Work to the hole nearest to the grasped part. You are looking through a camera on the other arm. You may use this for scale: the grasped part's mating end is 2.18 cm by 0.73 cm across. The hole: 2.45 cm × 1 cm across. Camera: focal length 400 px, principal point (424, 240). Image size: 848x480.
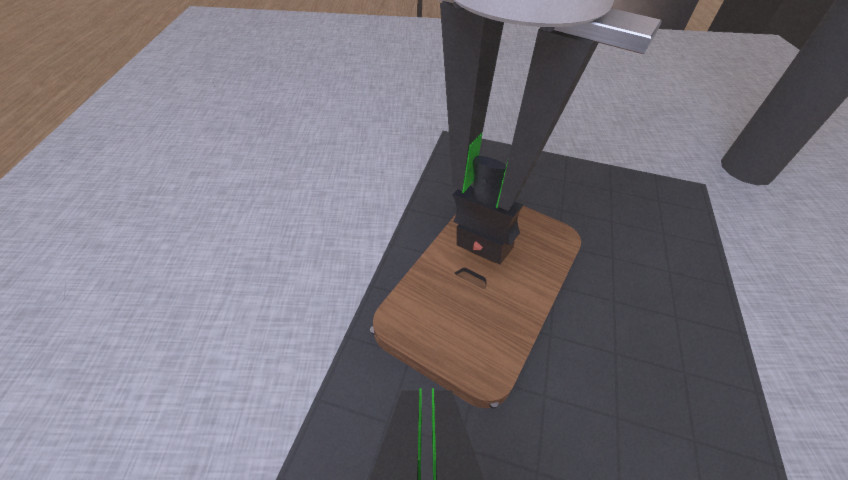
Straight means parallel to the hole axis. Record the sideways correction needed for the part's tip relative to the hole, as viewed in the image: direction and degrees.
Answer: Left, 8°

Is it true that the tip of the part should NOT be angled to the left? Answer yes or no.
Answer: no

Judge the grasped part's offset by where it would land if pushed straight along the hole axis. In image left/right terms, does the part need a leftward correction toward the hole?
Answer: Yes

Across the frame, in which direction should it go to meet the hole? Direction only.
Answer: left

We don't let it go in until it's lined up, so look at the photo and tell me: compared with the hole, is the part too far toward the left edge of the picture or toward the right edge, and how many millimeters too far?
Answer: Toward the right edge, 5 mm

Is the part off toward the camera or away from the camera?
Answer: away from the camera

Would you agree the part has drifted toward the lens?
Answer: No

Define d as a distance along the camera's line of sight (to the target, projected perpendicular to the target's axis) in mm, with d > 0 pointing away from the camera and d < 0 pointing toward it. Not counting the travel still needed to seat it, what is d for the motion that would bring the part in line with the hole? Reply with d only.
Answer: -3

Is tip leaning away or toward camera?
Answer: toward

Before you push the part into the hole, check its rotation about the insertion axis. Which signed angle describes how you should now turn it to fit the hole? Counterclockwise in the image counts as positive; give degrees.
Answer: +4°

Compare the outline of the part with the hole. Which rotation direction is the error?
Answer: Clockwise

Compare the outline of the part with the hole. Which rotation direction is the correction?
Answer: Counterclockwise
